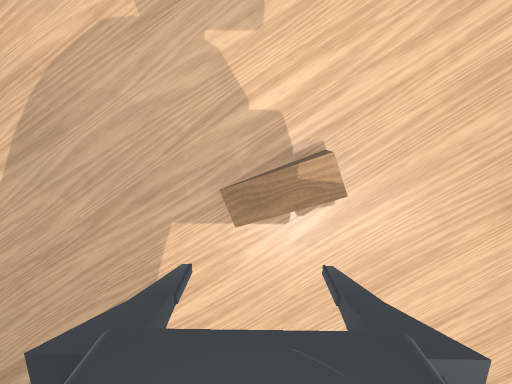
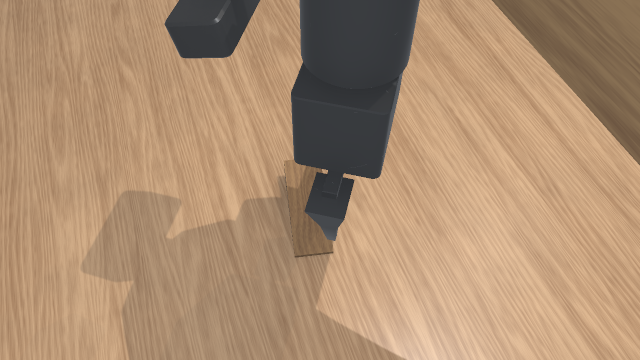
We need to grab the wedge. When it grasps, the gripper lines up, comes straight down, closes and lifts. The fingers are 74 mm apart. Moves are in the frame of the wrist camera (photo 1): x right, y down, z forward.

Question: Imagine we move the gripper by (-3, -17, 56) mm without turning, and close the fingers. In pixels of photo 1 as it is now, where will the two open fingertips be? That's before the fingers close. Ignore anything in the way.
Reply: (205, 225) and (299, 226)

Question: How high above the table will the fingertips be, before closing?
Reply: 5 mm

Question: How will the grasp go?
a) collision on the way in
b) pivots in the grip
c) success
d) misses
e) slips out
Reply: e
